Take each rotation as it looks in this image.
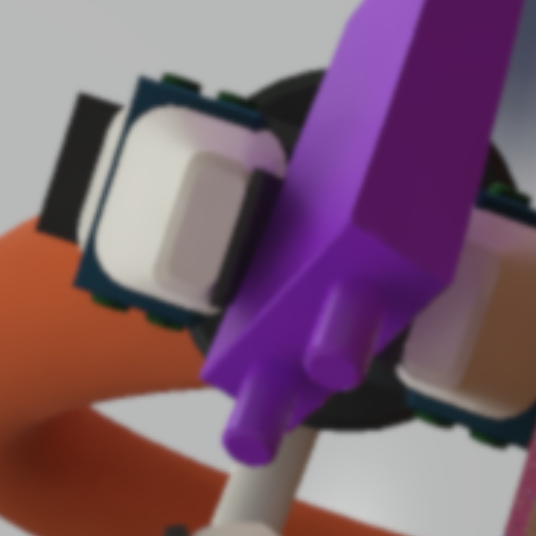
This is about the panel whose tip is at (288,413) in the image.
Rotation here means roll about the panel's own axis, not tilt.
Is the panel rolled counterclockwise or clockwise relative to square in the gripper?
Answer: clockwise
